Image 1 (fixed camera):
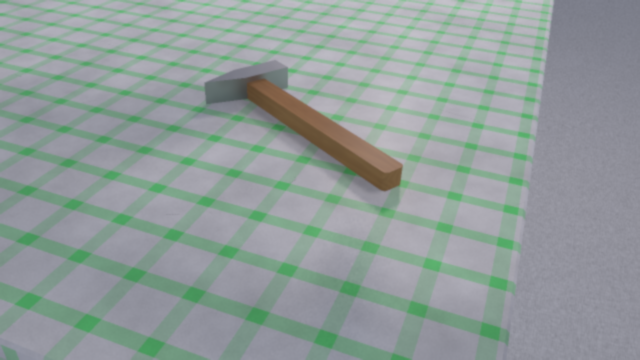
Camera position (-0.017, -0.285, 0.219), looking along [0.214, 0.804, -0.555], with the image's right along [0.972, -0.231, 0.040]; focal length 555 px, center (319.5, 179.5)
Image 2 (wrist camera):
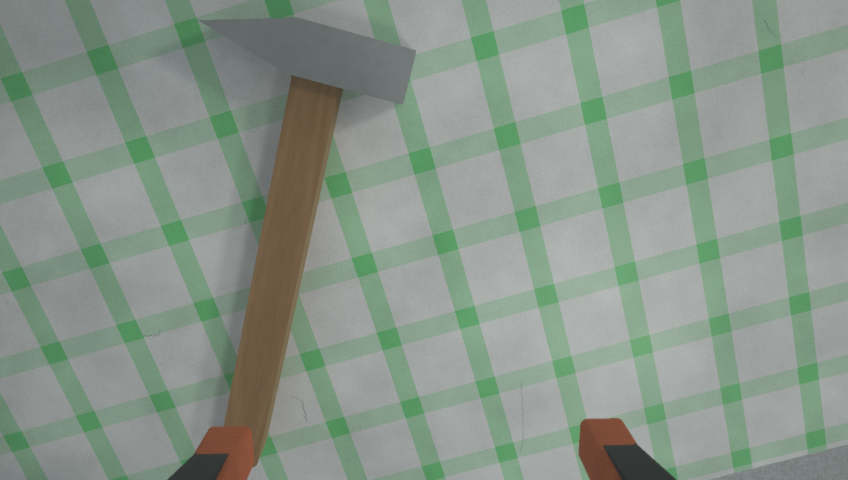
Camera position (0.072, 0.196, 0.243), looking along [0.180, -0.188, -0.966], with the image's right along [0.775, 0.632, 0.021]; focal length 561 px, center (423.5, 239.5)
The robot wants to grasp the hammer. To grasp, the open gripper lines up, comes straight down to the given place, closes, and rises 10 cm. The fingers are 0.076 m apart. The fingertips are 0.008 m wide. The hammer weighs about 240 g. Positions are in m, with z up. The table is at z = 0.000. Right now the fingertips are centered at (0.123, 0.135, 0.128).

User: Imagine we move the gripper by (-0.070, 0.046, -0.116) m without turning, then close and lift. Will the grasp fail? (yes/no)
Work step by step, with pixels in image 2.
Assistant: Open fingertips: (253, 90) and (445, 88)
Their height above the table: 0.012 m
Way in: clear.
The fingers overlap it by 0.008 m from their tips.
Width at the pads: 0.047 m
Once gripped, the pads press on it about 15° from head-on.
Weight: about 240 g
Center of mass: (322, 88), 0.012 m horizontally from the middle of where it's gripped
The pads can hold that.
Answer: no

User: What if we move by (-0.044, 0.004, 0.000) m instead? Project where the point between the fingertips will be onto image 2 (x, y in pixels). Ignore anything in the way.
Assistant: (271, 321)

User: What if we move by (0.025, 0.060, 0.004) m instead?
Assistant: (681, 326)

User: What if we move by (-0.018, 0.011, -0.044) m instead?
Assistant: (393, 295)

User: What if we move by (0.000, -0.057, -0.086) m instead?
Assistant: (325, 408)

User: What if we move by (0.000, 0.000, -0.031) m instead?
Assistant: (416, 375)

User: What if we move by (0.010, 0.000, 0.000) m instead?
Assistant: (449, 463)

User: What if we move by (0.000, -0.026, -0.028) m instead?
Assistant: (359, 444)
